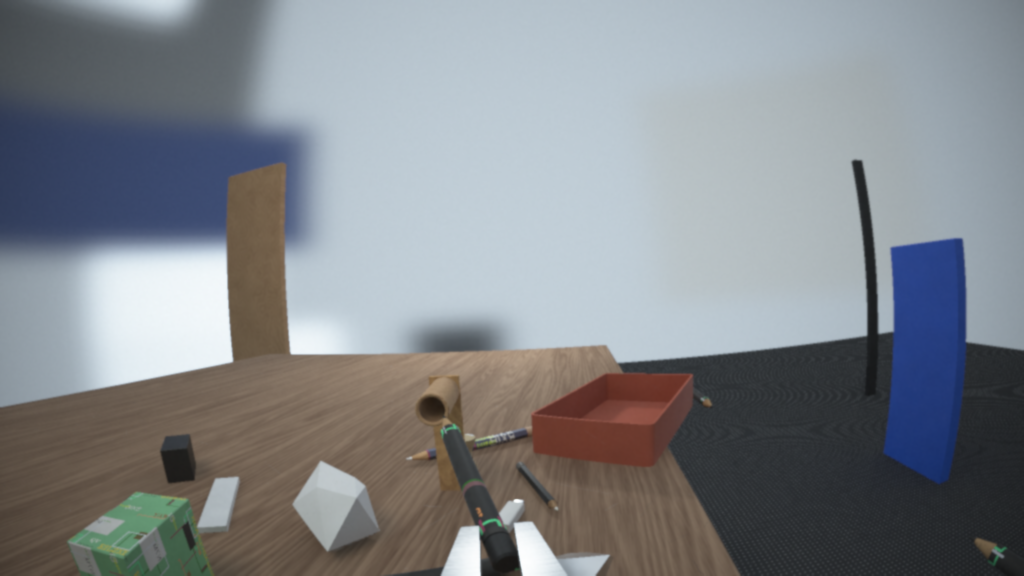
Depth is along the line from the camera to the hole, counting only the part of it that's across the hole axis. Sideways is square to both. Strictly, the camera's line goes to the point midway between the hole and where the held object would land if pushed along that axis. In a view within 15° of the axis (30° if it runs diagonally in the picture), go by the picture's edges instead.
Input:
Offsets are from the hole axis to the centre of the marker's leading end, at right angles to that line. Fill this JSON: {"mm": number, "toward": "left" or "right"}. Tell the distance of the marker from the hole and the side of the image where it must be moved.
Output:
{"mm": 8.5, "toward": "left"}
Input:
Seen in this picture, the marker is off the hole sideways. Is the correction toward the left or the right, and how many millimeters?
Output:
Toward the left, 8.5 mm
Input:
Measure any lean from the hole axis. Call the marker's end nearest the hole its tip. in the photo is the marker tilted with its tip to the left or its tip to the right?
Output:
left
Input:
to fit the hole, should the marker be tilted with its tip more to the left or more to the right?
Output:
right
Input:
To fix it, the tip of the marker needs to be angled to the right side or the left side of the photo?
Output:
It needs to be angled to the right side.
